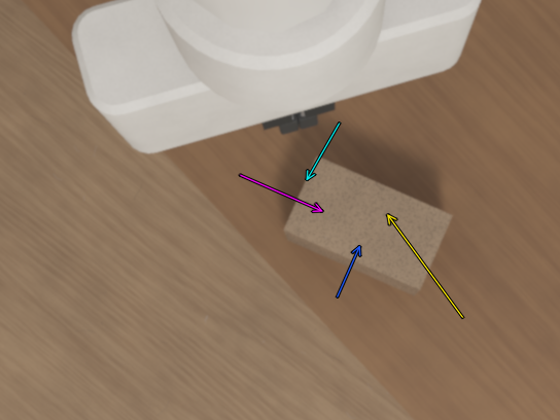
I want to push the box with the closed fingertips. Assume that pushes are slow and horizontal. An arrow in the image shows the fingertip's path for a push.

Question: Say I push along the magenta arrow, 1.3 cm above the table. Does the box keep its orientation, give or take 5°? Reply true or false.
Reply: true
